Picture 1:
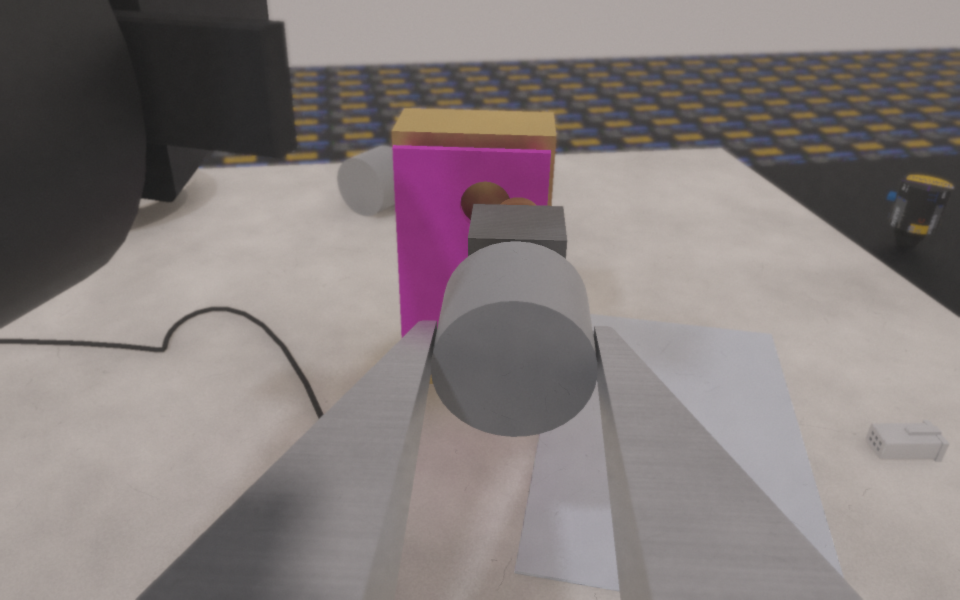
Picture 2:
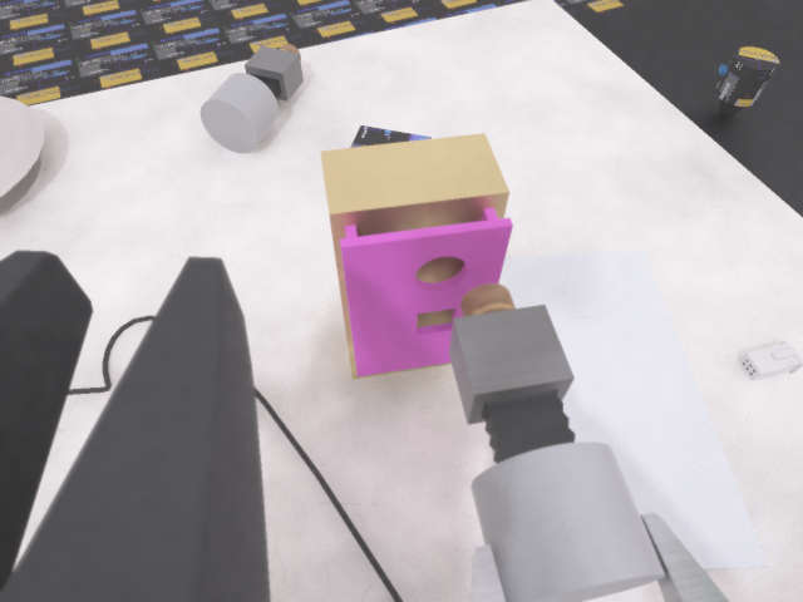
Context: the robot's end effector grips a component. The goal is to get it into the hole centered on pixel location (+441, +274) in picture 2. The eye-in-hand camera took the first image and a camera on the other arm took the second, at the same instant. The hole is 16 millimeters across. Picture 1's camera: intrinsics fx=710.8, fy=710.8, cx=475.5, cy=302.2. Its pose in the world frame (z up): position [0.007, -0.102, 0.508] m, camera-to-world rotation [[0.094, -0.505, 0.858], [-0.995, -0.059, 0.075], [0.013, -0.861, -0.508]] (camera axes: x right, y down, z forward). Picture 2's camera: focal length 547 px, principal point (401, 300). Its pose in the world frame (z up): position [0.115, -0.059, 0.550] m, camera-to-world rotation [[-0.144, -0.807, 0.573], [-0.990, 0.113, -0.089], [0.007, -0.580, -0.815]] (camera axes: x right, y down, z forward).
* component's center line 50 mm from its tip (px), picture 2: (540, 468)
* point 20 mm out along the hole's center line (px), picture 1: (482, 233)
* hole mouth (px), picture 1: (485, 205)
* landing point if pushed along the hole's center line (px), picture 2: (474, 267)
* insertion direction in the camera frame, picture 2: [-0.18, -0.80, 0.57]
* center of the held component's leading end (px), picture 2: (484, 298)

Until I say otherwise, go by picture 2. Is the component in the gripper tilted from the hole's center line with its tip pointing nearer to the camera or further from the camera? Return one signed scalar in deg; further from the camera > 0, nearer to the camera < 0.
0.0
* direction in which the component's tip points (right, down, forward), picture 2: [-0.18, -0.80, 0.57]
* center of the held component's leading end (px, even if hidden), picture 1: (517, 219)
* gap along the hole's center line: 0.012 m
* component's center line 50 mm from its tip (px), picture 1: (515, 305)
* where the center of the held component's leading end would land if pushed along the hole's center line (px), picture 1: (518, 204)
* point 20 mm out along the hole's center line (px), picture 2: (456, 329)

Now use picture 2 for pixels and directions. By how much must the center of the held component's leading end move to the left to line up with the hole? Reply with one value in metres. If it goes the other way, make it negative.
+0.010

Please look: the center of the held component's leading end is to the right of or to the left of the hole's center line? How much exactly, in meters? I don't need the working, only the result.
right, 0.010 m

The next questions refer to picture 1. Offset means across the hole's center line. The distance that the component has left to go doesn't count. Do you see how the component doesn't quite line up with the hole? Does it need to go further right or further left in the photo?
It needs to go further left.

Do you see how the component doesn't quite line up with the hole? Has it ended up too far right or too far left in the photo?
It's ended up too far right.
